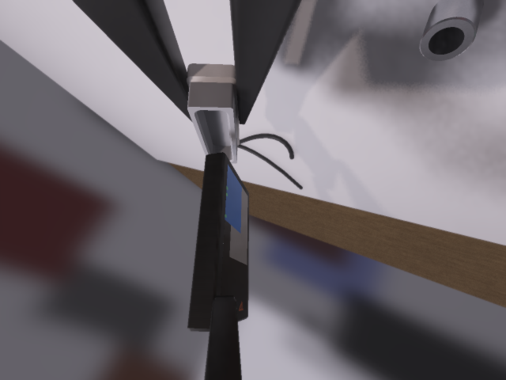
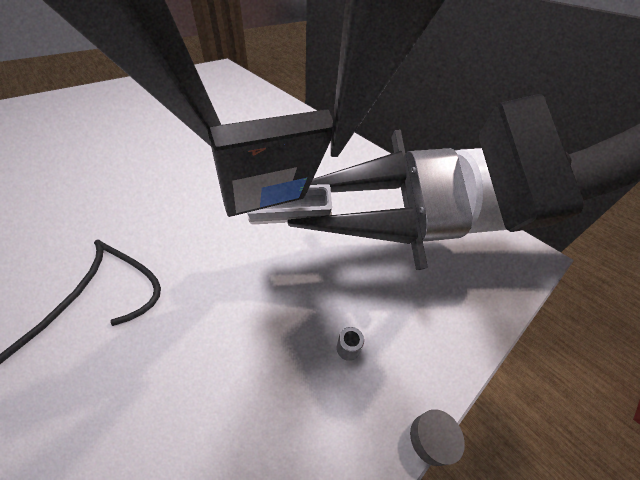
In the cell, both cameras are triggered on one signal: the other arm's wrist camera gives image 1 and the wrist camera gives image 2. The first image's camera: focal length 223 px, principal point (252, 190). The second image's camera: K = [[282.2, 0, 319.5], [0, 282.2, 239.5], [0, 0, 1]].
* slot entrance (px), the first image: (217, 142)
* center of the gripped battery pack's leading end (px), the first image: (230, 176)
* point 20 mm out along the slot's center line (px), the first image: (216, 174)
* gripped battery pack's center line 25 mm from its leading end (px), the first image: (229, 213)
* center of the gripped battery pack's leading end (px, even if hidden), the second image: (265, 200)
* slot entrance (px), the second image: (289, 198)
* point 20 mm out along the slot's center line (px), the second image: (288, 187)
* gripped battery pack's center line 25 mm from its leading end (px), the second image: (267, 184)
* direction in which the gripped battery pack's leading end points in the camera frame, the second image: [-0.24, 0.26, 0.94]
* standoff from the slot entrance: 15 mm
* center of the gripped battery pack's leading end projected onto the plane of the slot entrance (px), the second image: (267, 208)
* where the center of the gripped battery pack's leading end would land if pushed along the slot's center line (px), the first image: (231, 154)
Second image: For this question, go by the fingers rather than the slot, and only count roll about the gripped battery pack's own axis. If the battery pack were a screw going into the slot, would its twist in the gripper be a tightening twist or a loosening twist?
It would be a loosening twist of 21 degrees.
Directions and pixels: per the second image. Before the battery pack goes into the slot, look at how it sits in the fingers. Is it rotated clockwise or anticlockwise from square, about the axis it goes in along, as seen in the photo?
It's rotated anticlockwise from square.
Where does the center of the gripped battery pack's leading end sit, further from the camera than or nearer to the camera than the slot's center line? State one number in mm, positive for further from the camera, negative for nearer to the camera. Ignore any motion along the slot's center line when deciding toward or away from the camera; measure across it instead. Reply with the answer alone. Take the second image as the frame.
-5
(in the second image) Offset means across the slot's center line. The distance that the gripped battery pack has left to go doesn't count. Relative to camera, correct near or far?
Far
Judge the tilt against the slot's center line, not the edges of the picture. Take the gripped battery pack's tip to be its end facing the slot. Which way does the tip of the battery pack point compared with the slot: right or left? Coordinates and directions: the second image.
Left
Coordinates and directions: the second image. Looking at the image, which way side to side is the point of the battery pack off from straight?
Left
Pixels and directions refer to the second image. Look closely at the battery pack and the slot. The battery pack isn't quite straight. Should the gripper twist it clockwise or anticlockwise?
clockwise
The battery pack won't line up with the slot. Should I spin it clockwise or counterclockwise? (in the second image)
Spin it 15° clockwise.
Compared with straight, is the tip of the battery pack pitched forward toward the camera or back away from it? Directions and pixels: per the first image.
The tip is pitched back away from the camera.
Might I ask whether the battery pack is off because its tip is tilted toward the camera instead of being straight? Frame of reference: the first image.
No
